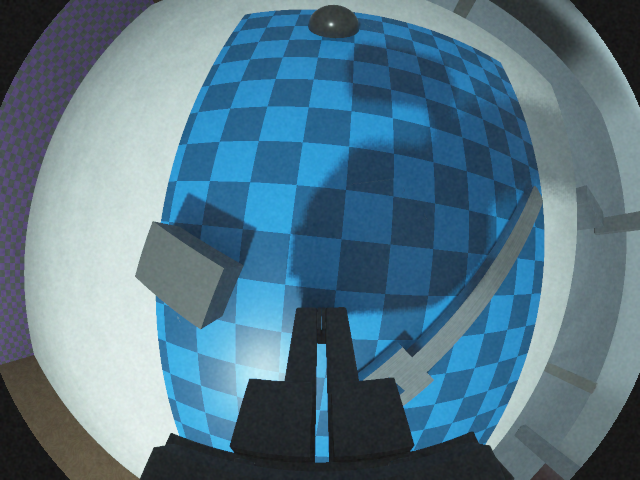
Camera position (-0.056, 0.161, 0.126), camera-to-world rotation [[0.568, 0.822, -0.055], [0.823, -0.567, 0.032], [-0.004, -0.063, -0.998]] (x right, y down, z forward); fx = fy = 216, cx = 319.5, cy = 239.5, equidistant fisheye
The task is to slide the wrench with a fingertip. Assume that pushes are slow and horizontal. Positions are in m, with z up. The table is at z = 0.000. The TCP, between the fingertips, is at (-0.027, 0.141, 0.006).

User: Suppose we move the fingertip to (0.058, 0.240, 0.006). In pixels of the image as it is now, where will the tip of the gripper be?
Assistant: (495, 316)

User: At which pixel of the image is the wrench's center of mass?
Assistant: (474, 298)

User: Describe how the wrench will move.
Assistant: It slides, and turns counterclockwise by about 25° (seen from above).
